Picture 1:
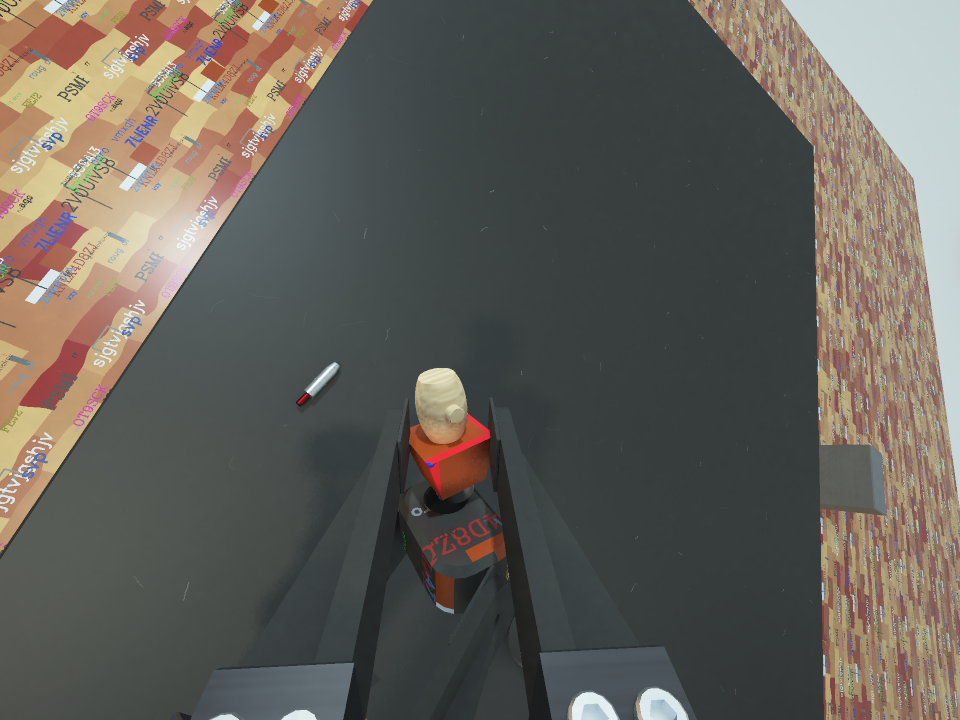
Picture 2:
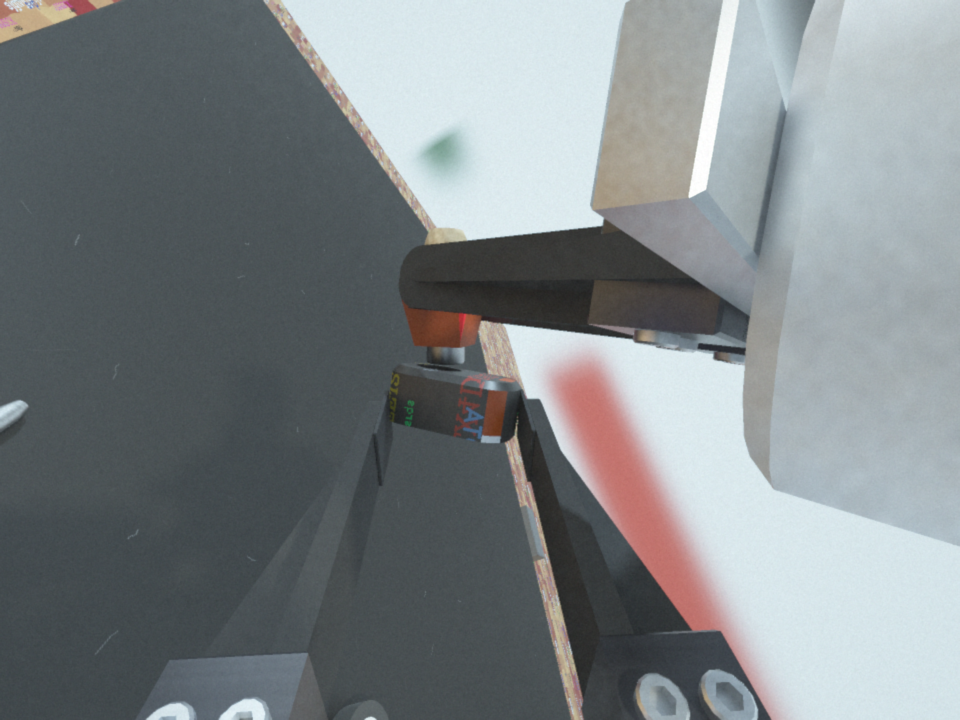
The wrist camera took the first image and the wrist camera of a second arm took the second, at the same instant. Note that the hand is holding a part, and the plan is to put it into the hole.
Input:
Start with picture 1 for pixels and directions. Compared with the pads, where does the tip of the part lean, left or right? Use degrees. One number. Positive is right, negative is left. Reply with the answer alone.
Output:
8

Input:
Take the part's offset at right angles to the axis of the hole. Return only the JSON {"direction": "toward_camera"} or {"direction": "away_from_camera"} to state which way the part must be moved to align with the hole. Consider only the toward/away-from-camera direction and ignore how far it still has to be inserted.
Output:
{"direction": "toward_camera"}

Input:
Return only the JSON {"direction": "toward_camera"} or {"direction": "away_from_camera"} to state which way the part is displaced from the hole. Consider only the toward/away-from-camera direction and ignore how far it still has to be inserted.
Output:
{"direction": "away_from_camera"}

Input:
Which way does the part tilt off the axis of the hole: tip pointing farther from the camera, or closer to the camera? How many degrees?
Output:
Closer, 2 deg

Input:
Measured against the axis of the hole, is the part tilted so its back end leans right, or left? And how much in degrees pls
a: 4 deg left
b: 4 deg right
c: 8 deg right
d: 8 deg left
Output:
d

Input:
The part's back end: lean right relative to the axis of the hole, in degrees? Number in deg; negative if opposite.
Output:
-8
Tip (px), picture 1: (455, 490)
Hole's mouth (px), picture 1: (446, 496)
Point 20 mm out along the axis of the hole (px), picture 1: (446, 443)
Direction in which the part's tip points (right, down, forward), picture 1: [0.11, 0.91, 0.39]
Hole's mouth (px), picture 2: (439, 367)
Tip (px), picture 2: (445, 362)
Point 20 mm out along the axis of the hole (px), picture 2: (448, 302)
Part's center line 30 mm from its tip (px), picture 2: (446, 263)
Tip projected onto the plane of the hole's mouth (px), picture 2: (444, 367)
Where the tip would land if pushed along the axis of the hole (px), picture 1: (455, 494)
